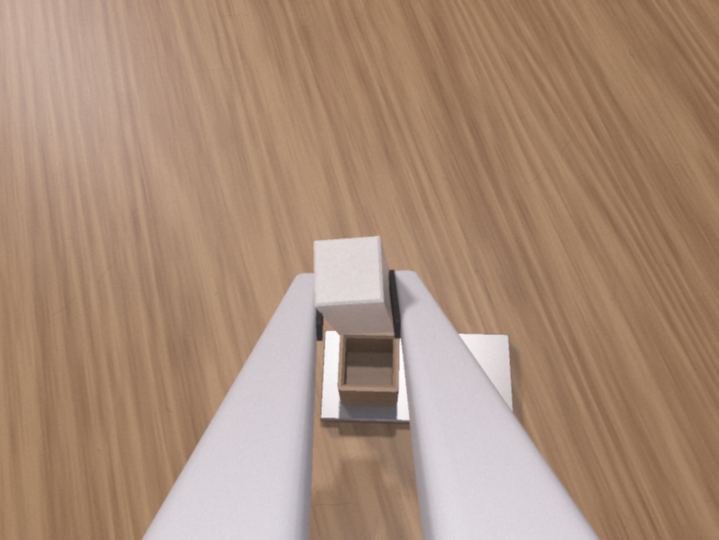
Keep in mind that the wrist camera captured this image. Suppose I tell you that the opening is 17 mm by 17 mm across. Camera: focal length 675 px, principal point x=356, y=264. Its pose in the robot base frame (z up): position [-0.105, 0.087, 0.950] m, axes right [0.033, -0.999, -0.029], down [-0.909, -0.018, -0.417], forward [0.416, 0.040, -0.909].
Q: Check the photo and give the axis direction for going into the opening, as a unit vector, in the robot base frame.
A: [0.00, 0.00, -1.00]
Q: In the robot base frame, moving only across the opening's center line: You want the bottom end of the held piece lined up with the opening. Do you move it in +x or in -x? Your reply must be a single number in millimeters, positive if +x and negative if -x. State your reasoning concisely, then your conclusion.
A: Move right ≈ 0.3 mm, along [0.07, -1.00, 0.00]
Move away from the camera ≈ 3.3 mm, along [1.00, 0.07, 0.00]
x: 0.3 × 0.07 + 3.3 × 1.0 = 3.3 mm
Final answer: 3.3
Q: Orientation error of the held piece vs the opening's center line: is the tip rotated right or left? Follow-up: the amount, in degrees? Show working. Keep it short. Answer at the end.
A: Tip at x=365, y=306
30 mm back along its center line: x=350, y=276
If it were straight, that would be at x=363, y=258
The difference has a component of 13.1 px left
At about 4.45 px/mm, that's 13.1 / 4.45 = 2.9 mm
Its upper end leans asin(2.9 / 30) = 6° that way, so its tip points right
Final answer: 6° right
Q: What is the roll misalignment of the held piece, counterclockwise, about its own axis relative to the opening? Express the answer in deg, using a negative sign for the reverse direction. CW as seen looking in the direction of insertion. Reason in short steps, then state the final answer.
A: Across its tip, its midline runs from x=340, y=308 to x=390, y=304
Matched to the opening, that would run from x=340, y=306 to x=391, y=306
So it's rolled about 3° counterclockwise
Final answer: 3
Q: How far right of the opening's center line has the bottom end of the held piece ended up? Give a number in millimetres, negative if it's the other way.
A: -0.3
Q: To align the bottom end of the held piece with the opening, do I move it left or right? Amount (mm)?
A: 0.3 mm right
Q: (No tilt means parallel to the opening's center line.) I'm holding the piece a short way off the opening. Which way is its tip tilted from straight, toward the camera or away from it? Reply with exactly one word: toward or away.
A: away
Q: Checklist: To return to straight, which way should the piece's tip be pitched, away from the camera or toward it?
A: The tip should be pitched 8° toward the camera.
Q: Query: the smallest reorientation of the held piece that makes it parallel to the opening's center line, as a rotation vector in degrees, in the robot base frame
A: [5, 8, 0]
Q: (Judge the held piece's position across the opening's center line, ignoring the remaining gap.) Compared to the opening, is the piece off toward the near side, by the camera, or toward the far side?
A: Toward the near side, 3.3 mm.
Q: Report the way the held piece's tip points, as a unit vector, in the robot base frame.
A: [0.15, -0.09, -0.99]
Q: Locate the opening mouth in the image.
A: x=368, y=360
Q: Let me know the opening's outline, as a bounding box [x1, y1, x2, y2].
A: [343, 337, 393, 385]
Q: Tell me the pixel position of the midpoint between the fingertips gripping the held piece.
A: x=356, y=278
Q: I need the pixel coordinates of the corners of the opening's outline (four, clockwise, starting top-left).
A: x=345, y=337, x=393, y=338, x=392, y=385, x=343, y=383
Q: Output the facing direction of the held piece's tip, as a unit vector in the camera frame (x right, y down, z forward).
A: [0.12, 0.28, 0.95]
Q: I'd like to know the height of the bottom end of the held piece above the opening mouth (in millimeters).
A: 61.3
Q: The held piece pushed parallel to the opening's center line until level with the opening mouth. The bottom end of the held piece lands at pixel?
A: x=368, y=370
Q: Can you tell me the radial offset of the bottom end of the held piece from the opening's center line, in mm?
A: 3.3
